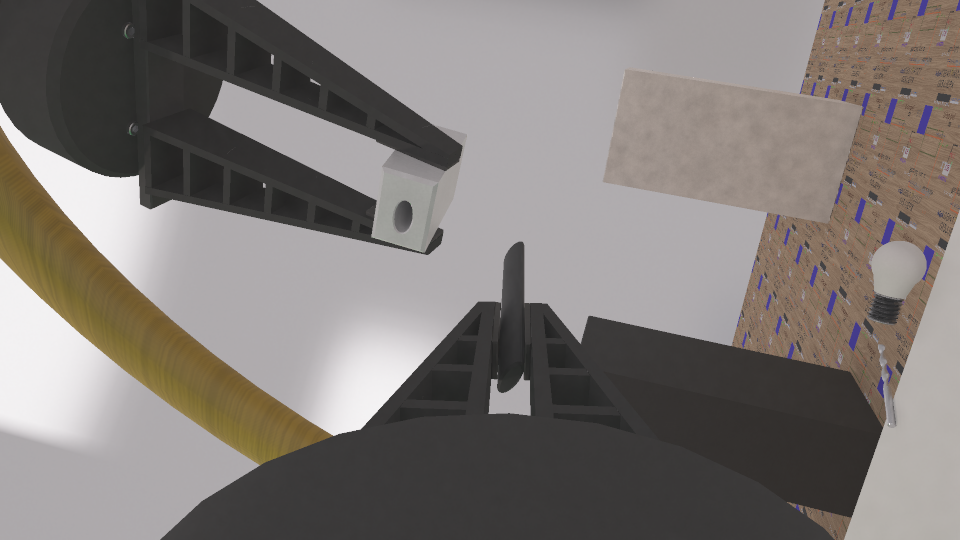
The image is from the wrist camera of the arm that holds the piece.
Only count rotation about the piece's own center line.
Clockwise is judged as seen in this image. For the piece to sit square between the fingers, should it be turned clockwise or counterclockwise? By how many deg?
27.7 deg counterclockwise
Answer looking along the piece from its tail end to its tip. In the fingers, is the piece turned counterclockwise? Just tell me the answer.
no
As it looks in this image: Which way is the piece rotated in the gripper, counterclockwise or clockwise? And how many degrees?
27.7 deg clockwise
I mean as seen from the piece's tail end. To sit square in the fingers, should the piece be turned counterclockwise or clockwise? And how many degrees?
27.7 deg counterclockwise
